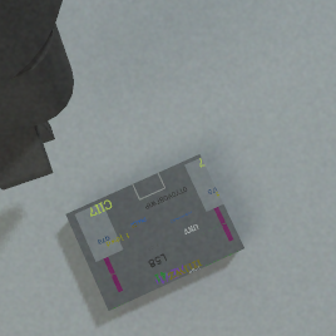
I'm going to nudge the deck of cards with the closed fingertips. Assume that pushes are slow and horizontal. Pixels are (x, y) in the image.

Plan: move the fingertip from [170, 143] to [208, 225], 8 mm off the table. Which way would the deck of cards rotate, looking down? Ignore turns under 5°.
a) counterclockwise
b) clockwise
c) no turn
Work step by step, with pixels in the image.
In the image, it goes mostly down.
The center of mass is at [154, 232].
The push's line passes right of the center of mass.
Pushing down, right of the center of mass, turns it clockwise.
Answer: b
